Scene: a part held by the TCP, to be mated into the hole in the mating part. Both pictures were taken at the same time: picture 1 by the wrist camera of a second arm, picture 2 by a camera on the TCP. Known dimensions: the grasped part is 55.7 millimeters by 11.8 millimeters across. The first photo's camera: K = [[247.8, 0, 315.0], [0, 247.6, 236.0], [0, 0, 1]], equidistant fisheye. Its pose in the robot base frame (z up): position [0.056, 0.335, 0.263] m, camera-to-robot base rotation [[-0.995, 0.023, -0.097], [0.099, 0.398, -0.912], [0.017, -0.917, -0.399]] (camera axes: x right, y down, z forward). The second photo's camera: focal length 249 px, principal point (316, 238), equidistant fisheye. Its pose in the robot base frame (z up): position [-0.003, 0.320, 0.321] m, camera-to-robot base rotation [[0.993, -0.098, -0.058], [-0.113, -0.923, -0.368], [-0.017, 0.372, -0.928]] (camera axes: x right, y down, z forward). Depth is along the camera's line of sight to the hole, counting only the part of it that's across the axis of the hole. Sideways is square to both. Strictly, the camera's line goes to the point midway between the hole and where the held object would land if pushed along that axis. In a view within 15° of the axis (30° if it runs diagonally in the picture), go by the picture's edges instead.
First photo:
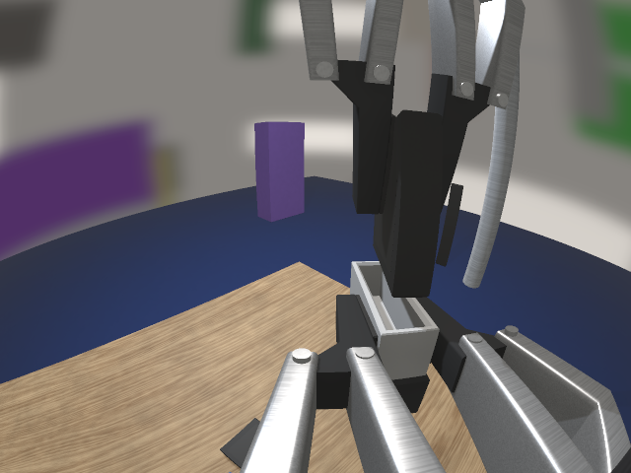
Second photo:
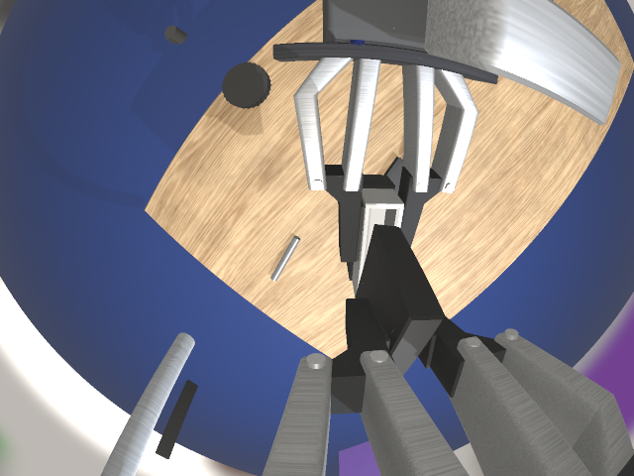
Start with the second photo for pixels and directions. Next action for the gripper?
Roll the part 7° anticlockwise, as seen from its back end. Shift the part 4.7 mm to the right and 1.5 mm nearer to the camera. Then push it straight in.
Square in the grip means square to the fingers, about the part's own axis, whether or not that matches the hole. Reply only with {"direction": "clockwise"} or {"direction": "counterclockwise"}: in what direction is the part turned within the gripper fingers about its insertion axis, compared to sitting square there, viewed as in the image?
{"direction": "clockwise"}
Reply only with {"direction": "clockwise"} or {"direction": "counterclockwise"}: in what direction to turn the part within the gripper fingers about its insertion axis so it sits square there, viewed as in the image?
{"direction": "counterclockwise"}
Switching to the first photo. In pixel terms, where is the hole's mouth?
(385, 286)
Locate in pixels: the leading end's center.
(394, 266)
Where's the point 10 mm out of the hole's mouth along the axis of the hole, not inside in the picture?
(387, 263)
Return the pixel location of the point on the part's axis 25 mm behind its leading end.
(399, 203)
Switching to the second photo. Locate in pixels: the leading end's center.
(372, 273)
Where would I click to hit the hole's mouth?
(378, 259)
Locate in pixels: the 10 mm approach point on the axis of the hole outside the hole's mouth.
(382, 271)
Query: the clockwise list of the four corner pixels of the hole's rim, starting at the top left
(371, 209), (397, 210), (381, 297), (361, 298)
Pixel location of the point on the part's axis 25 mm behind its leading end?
(382, 310)
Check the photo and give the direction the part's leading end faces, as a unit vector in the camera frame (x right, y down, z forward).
[0.00, -0.53, 0.85]
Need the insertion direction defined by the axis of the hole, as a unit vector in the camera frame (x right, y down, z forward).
[0.00, -0.53, 0.85]
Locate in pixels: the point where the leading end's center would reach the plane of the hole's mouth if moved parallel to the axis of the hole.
(370, 264)
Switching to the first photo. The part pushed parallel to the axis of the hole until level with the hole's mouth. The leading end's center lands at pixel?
(392, 283)
